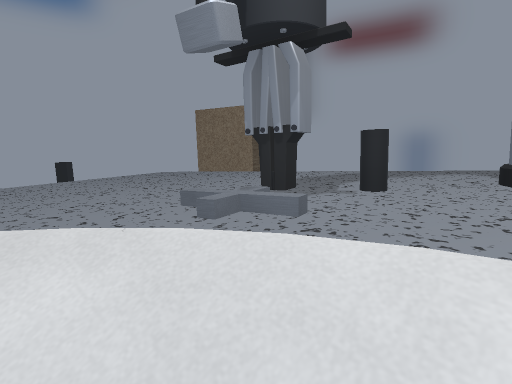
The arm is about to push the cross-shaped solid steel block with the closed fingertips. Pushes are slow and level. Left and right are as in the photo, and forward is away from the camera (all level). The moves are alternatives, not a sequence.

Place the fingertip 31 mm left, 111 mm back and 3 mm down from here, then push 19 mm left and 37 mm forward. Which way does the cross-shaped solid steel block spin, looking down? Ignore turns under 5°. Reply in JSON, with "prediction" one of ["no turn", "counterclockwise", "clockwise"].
{"prediction": "clockwise"}

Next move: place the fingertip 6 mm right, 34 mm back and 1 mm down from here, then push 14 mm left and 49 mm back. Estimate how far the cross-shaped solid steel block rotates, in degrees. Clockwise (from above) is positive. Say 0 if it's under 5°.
33

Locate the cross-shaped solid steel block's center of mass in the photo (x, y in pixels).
(237, 200)
